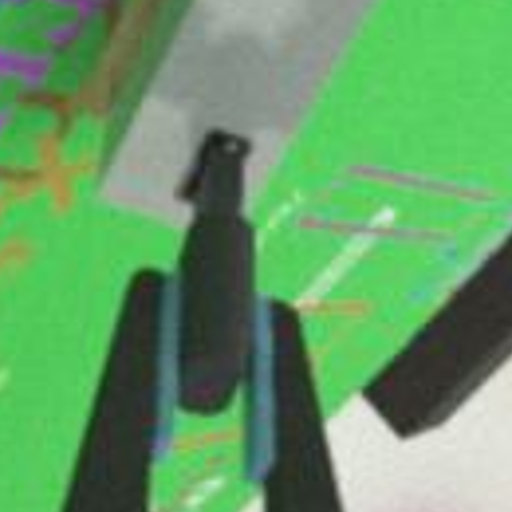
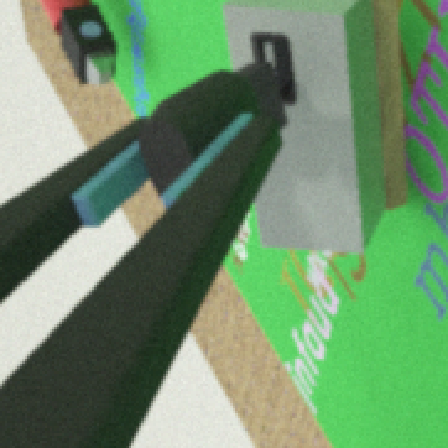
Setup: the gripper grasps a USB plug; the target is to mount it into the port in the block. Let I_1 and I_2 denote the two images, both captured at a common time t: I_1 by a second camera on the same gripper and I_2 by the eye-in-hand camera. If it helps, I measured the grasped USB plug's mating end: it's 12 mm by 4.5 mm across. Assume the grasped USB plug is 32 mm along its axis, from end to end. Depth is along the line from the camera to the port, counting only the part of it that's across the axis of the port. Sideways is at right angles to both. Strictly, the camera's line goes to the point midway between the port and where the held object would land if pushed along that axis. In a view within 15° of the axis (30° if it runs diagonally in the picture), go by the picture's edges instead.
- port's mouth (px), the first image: (213, 170)
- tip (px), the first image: (218, 176)
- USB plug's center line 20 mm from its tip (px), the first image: (212, 299)
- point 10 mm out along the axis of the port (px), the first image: (212, 220)
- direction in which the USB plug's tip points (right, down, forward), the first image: [0.07, -0.67, 0.74]
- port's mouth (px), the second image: (274, 69)
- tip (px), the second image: (268, 94)
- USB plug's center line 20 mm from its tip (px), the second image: (212, 132)
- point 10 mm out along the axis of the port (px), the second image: (251, 92)
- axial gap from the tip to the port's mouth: 4.4 mm
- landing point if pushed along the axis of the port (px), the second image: (278, 84)
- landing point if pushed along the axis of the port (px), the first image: (219, 155)
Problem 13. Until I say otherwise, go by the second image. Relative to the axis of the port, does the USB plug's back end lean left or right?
left
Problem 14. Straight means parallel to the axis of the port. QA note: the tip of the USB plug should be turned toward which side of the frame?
Left
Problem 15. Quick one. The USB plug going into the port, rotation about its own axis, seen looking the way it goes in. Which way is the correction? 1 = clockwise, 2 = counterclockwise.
1
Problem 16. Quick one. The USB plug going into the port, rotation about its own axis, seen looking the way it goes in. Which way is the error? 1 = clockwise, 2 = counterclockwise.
2
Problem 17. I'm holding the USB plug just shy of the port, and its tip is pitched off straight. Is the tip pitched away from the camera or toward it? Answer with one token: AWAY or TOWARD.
AWAY
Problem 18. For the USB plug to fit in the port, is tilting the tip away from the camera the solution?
No
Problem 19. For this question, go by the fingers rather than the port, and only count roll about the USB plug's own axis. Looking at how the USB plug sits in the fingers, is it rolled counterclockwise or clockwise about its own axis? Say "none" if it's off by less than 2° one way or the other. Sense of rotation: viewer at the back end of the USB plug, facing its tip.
counterclockwise
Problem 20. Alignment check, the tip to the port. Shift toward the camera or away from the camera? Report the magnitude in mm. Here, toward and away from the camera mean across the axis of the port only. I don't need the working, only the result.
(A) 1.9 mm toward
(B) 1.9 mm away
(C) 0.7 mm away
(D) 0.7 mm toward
A
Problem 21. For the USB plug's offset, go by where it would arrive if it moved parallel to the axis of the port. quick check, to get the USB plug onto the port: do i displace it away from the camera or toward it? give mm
toward the camera, 1.9 mm
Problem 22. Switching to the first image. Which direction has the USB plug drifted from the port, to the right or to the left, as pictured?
It has drifted to the right.
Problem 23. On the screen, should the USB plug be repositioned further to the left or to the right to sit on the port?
It should be repositioned further to the left.
